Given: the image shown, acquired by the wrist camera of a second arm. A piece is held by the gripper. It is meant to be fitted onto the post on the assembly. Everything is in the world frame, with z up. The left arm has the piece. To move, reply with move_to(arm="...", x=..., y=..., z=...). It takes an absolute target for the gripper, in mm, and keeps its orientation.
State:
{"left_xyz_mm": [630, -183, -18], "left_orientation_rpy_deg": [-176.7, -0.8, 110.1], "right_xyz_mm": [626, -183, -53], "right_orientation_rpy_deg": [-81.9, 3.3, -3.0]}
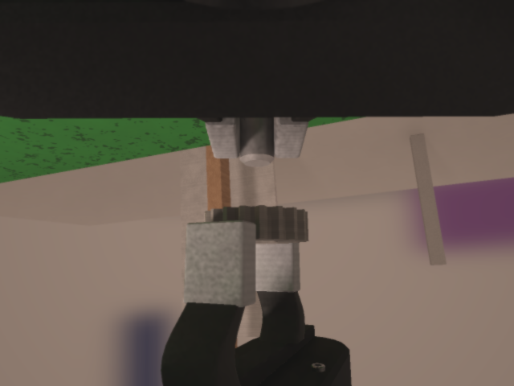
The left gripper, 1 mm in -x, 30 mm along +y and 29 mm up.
move_to(arm="left", x=629, y=-153, z=11)
